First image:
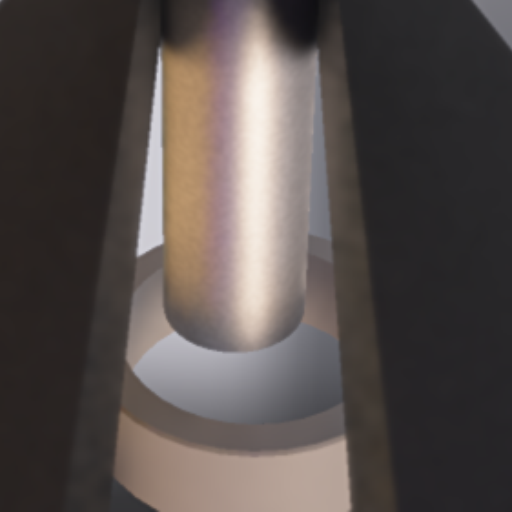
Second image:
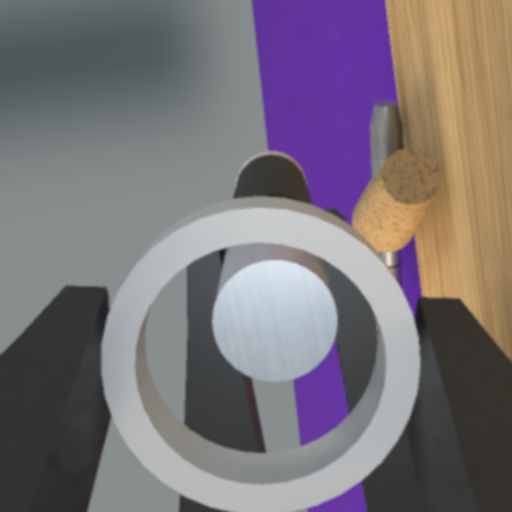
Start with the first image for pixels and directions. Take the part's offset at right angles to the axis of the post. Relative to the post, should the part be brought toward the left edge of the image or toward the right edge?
It should be brought toward the left edge.
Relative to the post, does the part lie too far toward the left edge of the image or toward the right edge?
It lies too far toward the right edge.
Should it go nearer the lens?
No
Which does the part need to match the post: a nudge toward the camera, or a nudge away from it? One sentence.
It needs a nudge away from the camera.
